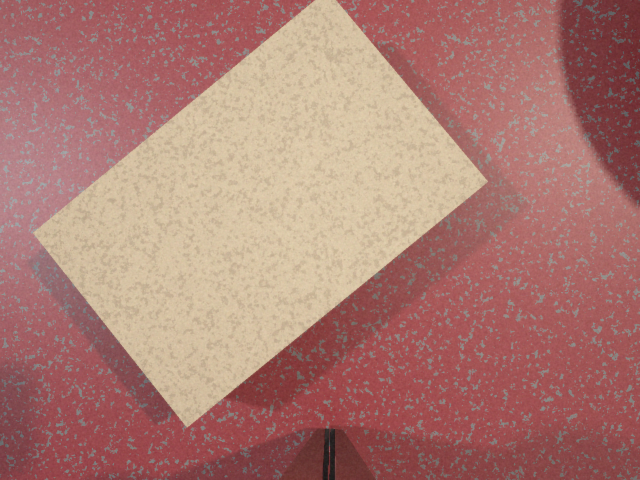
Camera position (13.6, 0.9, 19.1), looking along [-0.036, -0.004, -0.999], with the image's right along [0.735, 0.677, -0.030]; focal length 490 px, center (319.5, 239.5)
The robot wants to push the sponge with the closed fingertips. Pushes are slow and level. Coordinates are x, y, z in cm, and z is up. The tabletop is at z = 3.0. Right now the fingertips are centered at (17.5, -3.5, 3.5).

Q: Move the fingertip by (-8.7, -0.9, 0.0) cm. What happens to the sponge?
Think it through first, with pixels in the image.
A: The push goes from (329, 434) to (112, 268).
In the image, it goes mostly left.
The center of mass is at (265, 211). Projected to the push's height, it's at (269, 214).
The push's line passes below the center of mass.
Pushing left, below the center of mass, turns it clockwise.
Answer: It slides, and turns clockwise by about 40° (seen from above).

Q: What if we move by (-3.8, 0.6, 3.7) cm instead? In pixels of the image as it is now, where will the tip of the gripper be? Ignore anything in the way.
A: (231, 365)
